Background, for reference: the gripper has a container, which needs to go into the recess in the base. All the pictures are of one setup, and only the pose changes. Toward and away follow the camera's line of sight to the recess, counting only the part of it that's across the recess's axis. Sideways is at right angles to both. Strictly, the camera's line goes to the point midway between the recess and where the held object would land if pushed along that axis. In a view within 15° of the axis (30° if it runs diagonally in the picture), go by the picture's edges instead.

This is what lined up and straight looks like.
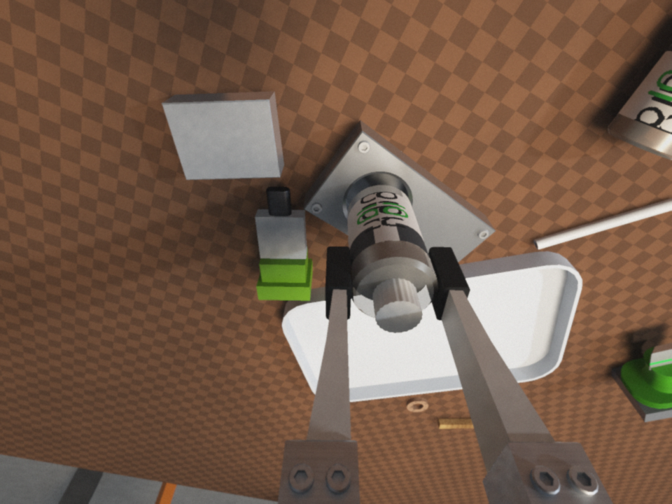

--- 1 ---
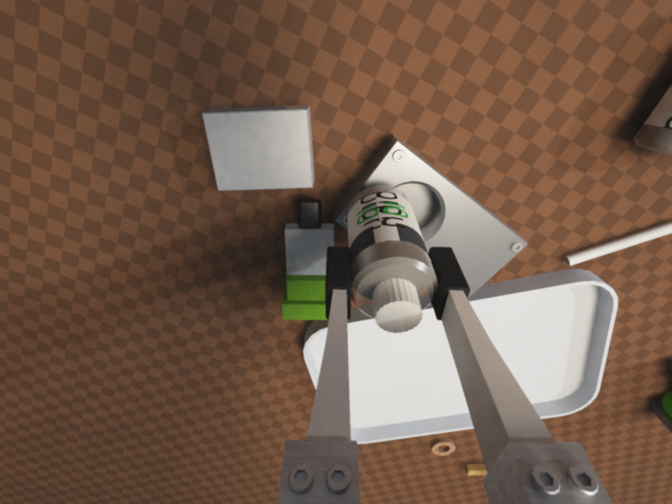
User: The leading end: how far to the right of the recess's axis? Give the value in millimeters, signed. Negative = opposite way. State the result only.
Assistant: -14.8
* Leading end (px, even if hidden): (379, 212)
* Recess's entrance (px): (409, 215)
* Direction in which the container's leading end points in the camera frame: [0.01, -0.60, 0.80]

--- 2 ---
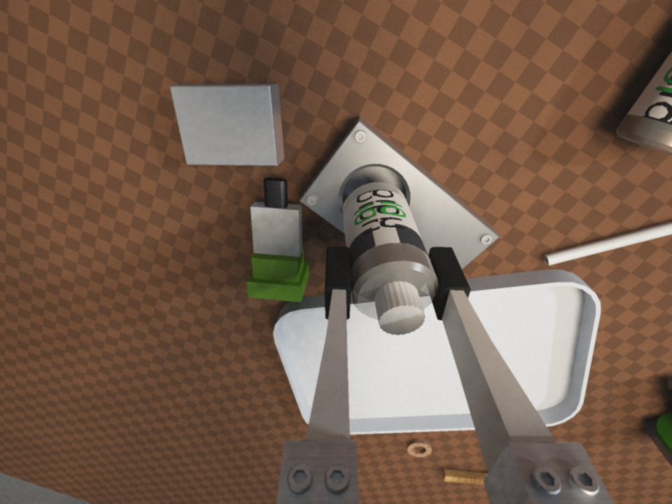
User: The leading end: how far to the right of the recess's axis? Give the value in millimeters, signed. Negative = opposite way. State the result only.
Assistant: 0.0
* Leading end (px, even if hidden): (374, 209)
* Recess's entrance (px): (374, 199)
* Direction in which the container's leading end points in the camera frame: [-0.05, -0.64, 0.76]

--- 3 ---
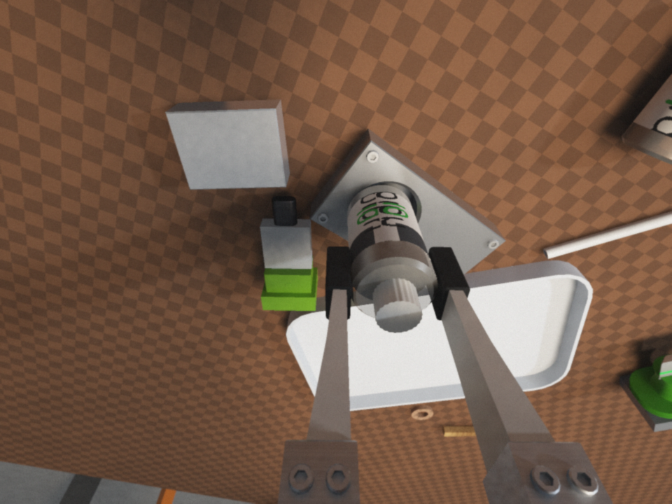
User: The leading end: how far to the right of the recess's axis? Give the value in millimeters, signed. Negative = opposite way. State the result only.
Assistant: -3.2
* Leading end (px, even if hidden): (379, 212)
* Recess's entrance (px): (385, 214)
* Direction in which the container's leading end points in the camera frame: [0.01, -0.60, 0.80]

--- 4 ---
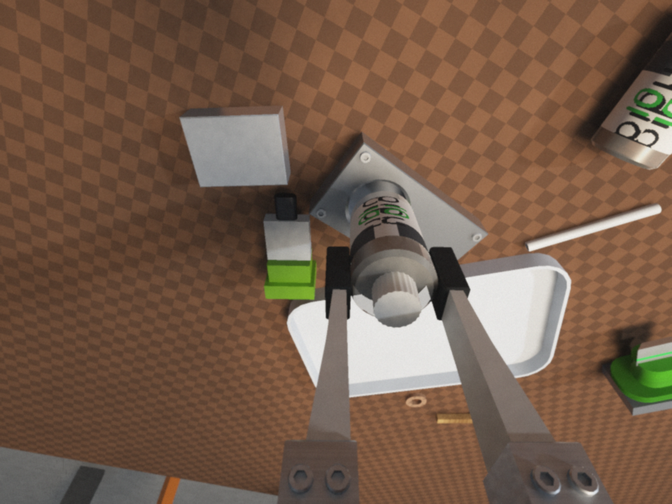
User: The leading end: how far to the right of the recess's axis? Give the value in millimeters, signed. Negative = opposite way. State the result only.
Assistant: +1.1
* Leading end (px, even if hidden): (381, 219)
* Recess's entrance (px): (377, 209)
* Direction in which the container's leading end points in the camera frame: [0.04, -0.51, 0.86]

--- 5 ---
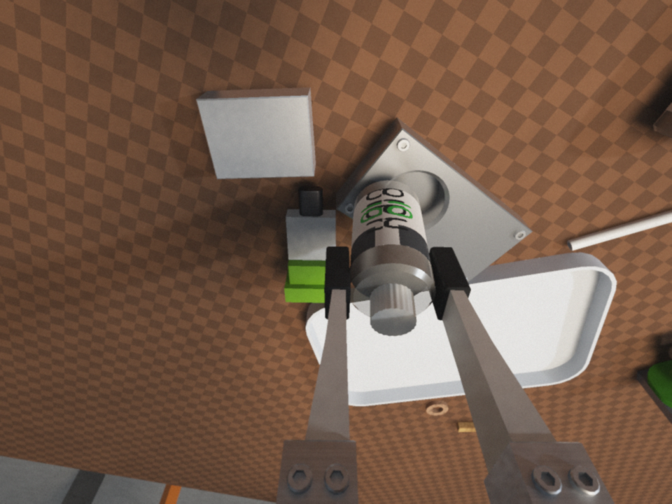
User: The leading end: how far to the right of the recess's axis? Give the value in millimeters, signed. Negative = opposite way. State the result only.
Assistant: -13.9
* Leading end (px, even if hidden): (386, 206)
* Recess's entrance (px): (412, 204)
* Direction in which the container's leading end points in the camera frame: [0.08, -0.67, 0.74]

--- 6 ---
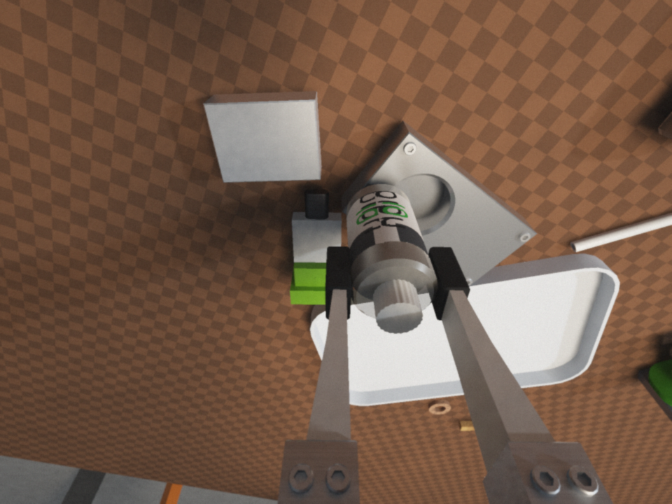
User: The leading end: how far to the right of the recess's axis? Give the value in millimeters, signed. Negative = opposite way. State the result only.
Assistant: -21.4
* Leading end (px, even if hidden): (378, 211)
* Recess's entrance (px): (418, 207)
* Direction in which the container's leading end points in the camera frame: [-0.01, -0.62, 0.79]

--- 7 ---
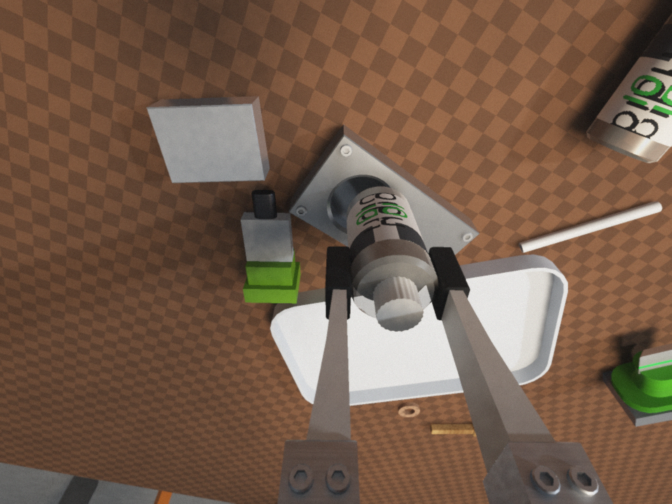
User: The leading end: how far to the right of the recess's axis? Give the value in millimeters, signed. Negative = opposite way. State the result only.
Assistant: +8.4
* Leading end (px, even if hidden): (377, 214)
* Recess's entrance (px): (361, 207)
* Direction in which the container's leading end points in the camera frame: [-0.01, -0.58, 0.81]
